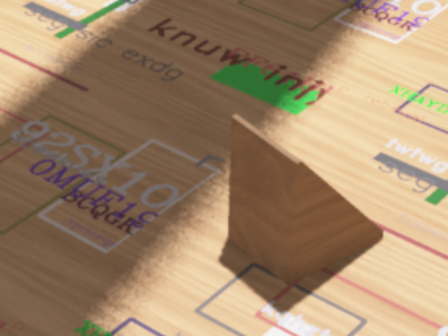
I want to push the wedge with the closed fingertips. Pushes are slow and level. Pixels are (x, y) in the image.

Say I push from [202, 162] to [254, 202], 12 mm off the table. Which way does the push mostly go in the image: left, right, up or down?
right

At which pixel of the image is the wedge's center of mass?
[294, 203]

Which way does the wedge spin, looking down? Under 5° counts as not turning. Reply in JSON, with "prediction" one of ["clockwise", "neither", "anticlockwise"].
{"prediction": "anticlockwise"}
